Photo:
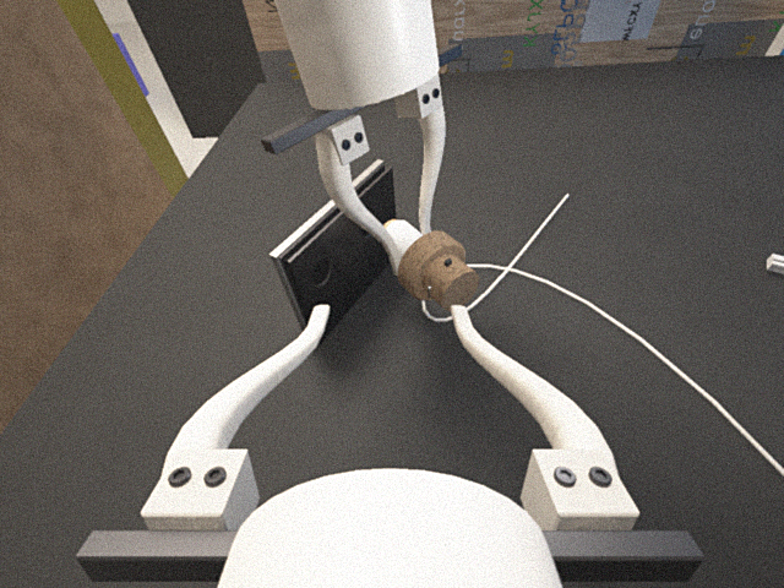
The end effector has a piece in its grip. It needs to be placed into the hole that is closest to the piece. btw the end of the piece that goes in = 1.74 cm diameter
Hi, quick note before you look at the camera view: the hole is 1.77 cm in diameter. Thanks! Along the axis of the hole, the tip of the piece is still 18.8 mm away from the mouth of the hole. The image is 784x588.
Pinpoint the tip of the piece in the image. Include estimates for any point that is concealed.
(390,230)
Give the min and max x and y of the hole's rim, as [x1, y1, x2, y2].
[361, 212, 375, 236]
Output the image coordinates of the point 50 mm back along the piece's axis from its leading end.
(435,269)
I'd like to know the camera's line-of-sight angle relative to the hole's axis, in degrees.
60 degrees
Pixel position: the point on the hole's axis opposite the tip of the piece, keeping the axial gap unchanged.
(391,232)
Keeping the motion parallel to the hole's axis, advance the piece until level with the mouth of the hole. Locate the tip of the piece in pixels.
(368,223)
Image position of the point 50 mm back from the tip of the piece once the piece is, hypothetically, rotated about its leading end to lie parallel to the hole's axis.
(456,253)
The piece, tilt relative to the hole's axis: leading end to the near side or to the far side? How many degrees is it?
Far side, 20 degrees
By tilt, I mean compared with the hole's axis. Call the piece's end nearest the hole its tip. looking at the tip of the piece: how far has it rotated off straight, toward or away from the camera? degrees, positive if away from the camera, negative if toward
+20°
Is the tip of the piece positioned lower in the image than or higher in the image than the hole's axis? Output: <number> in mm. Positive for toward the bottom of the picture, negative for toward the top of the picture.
-0.9
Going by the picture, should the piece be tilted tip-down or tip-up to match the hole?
tip-down
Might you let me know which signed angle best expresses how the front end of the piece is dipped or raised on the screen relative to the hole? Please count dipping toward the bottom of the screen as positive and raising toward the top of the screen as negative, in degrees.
-15°
